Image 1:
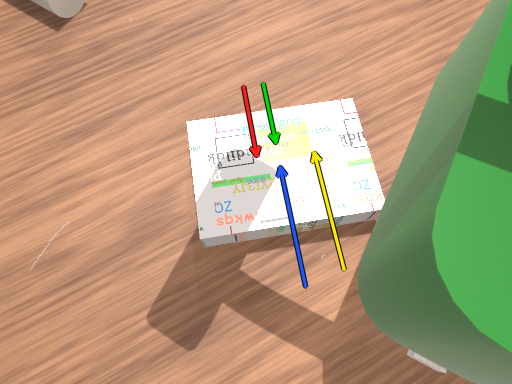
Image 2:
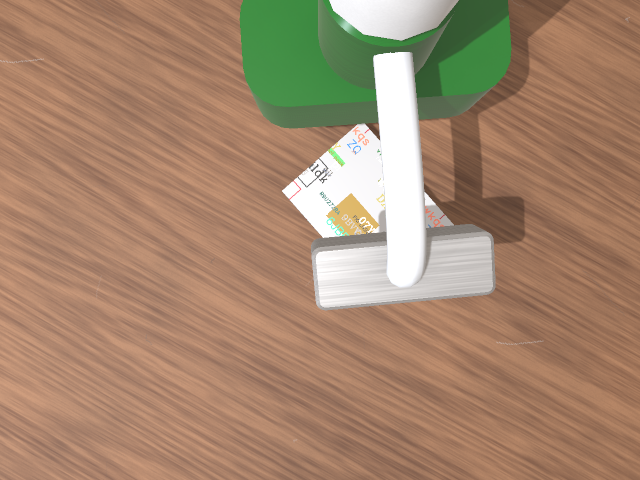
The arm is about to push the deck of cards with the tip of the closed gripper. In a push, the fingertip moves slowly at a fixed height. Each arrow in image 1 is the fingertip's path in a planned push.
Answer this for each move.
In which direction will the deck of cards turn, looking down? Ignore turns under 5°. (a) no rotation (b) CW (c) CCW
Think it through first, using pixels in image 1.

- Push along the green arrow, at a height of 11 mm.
Center of mass: [280, 170]
Path: [263, 83] to [275, 142]
The line of the push goes through the center of mass.
That leaves almost no lever to turn it.
Answer: a
